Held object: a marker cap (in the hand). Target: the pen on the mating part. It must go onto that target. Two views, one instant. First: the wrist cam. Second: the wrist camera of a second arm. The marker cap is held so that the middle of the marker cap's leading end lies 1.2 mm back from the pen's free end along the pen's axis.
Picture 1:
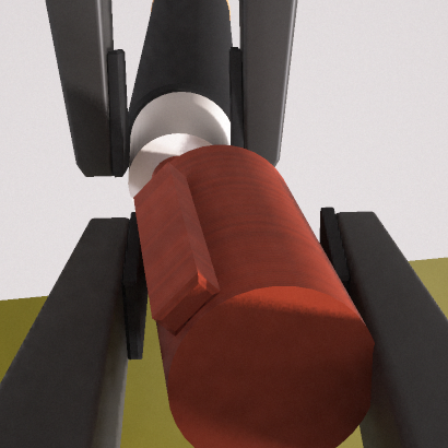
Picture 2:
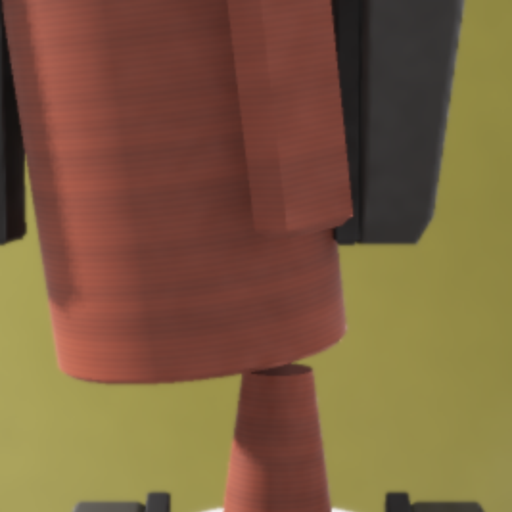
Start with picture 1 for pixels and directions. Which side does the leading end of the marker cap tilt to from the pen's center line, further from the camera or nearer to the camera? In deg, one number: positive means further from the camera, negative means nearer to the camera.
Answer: 2
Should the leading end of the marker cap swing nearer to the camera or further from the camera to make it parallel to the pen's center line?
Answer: nearer
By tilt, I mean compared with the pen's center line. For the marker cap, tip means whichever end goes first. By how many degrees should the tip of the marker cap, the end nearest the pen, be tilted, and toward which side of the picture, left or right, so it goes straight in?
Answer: 7° to the right
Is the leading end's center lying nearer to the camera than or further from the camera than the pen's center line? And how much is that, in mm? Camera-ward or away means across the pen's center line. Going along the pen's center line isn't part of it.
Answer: nearer, 0.3 mm
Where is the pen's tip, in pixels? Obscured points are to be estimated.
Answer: [177, 215]
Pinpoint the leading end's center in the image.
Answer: [217, 217]
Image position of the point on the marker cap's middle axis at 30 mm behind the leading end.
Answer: [261, 345]
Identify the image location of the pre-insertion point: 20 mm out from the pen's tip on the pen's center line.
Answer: [172, 296]
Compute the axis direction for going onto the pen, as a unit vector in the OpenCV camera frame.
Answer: [-0.03, -0.44, 0.90]
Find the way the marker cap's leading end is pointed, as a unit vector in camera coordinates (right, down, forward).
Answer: [-0.15, -0.41, 0.90]
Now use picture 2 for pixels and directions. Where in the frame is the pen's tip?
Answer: [277, 369]
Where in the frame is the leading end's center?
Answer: [203, 350]
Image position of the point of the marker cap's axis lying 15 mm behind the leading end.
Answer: [169, 95]
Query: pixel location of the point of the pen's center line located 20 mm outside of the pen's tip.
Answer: [278, 25]
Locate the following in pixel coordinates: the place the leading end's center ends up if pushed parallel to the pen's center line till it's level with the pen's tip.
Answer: [203, 369]
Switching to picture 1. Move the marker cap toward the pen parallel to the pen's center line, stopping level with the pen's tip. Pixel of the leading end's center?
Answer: [216, 213]
